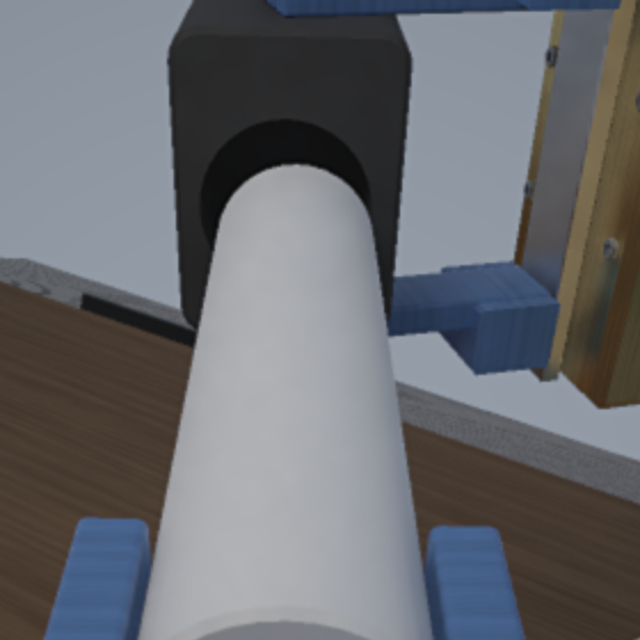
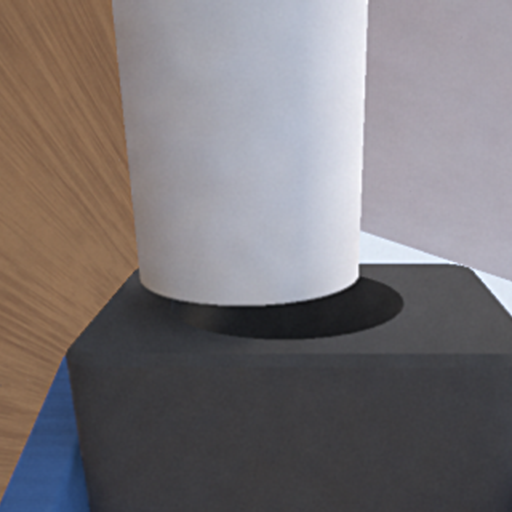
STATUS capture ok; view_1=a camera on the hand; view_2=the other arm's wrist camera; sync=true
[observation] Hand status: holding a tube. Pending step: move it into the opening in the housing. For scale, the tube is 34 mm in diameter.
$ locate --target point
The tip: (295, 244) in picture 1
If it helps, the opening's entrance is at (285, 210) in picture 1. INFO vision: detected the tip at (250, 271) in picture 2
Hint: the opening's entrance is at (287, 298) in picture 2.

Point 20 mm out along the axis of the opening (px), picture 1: (283, 244)
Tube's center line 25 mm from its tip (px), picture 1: (294, 291)
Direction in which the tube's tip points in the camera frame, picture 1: [0.01, -0.62, 0.79]
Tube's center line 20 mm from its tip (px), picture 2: (245, 136)
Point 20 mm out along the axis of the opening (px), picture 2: (286, 171)
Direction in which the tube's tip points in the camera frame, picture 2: [0.00, 0.91, 0.42]
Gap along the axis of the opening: 5.2 mm
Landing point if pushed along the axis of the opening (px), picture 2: (251, 303)
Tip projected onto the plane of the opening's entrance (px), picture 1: (295, 236)

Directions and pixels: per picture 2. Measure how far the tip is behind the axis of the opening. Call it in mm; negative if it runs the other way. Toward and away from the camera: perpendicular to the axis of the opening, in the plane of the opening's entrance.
-2.0

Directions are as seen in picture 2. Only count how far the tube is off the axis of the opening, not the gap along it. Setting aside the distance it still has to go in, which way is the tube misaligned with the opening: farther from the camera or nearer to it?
Nearer

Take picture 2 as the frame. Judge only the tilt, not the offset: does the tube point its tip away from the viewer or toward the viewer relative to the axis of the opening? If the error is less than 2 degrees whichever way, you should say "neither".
neither

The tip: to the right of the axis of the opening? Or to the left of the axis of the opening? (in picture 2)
Left

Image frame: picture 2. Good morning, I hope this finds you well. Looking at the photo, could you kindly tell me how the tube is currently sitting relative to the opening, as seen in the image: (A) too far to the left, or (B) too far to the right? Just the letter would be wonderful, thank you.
A
